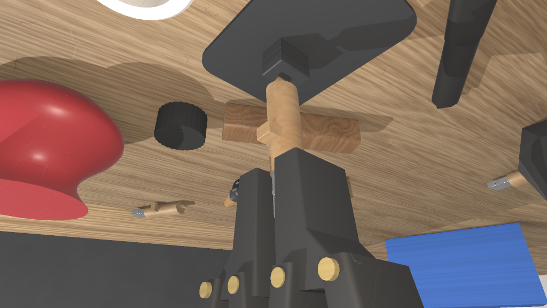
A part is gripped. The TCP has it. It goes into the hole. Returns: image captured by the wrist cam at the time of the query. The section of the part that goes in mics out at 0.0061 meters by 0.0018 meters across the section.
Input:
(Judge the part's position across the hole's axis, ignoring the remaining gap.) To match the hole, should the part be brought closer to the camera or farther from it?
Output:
Farther
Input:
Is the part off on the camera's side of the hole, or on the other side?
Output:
the camera's side
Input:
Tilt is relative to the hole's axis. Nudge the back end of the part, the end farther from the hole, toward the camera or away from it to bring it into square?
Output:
Away from it
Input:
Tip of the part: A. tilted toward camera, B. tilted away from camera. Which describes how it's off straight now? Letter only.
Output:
B
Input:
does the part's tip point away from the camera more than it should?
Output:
yes
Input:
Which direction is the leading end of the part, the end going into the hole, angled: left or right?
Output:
left
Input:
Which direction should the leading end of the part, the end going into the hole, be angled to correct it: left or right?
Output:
right
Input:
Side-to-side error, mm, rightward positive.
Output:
-2 mm
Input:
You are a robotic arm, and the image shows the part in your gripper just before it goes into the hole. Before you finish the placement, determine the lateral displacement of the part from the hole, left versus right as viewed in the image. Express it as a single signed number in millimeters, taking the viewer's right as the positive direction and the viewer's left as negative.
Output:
-2 mm
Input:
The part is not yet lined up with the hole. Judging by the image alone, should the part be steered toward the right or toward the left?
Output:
Toward the right
